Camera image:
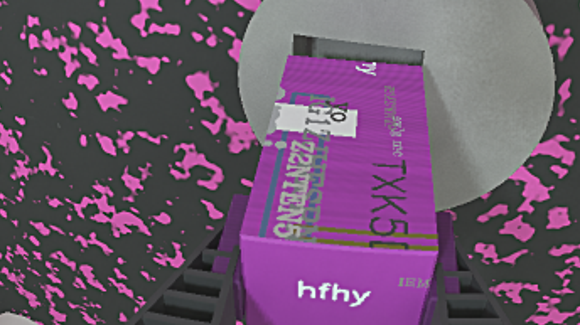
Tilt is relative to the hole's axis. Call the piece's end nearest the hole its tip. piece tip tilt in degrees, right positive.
-5

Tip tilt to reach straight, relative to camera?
2° away from the camera.

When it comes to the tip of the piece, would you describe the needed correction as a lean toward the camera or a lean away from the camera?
Away
